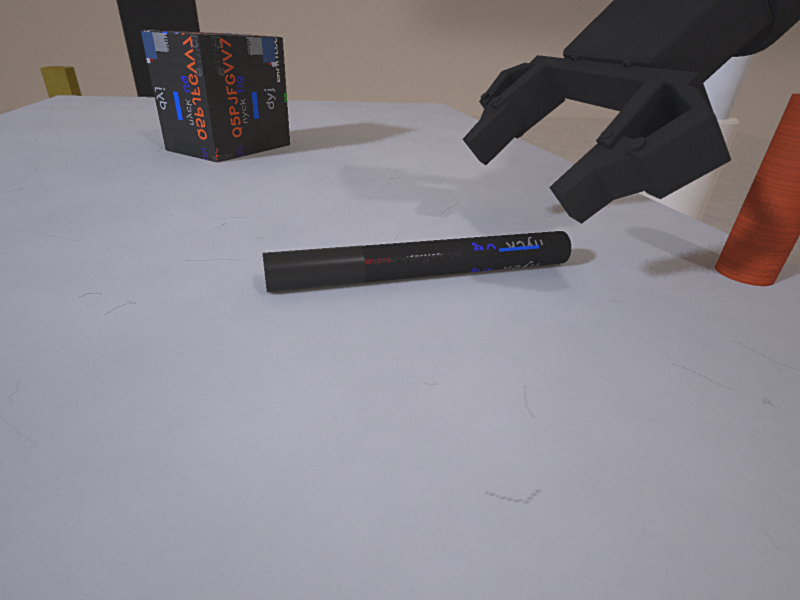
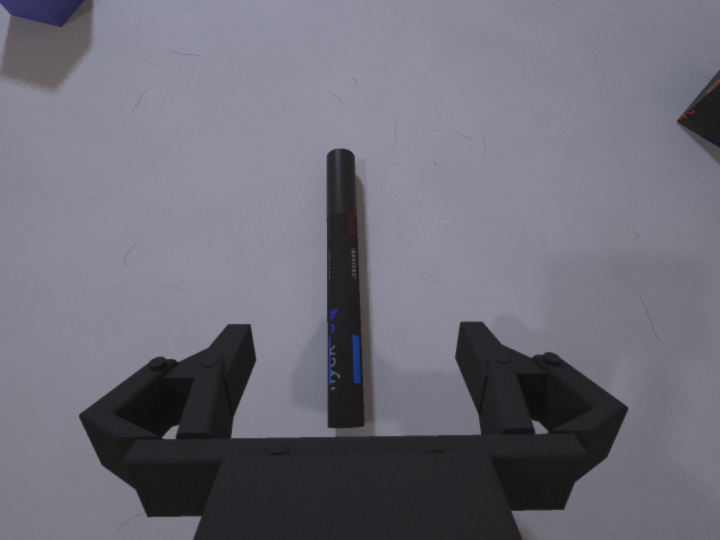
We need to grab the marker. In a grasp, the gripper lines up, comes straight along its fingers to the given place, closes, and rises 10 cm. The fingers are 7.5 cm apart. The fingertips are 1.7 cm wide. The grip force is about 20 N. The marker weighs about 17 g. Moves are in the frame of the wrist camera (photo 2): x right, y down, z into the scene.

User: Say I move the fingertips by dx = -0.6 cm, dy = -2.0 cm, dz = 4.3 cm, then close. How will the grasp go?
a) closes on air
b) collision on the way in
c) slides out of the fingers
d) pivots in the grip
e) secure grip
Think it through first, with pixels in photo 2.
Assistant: Open fingertips: [268, 283] and [420, 282]
Their height above the table: 0.9 cm
Way in: clear.
The fingers overlap it by 1.8 cm from their tips.
Width at the pads: 1.5 cm
Once gripped, the pads press on it head-on.
Weight: about 17 g
Center of mass: [343, 273]
The pads can hold that.
Answer: e
